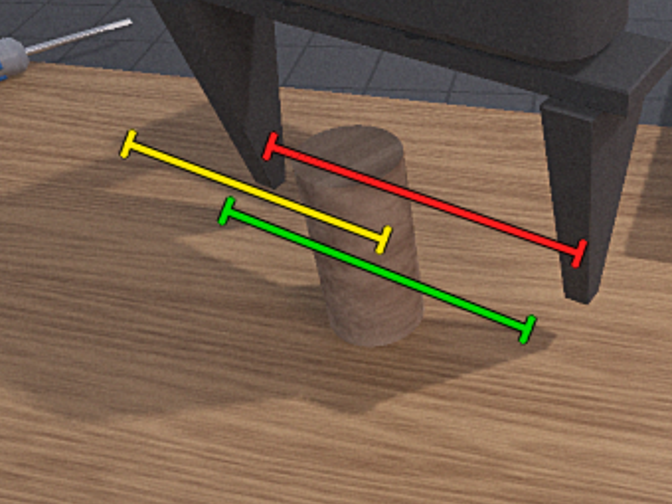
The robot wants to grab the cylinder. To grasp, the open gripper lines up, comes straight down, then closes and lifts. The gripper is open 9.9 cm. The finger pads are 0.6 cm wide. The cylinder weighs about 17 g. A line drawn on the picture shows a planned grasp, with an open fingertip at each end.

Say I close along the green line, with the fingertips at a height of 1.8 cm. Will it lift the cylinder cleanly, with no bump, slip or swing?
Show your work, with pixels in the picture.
Open fingertips: (226, 210) and (527, 329)
Way in: clear.
The fingers overlap it by 3.5 cm from their tips.
Width at the pads: 2.5 cm
Once gripped, the pads press on it head-on.
Weight: about 17 g
Center of mass: (363, 239), 0.1 cm horizontally from the middle of where it's gripped
The pads can hold that.
Answer: Yes
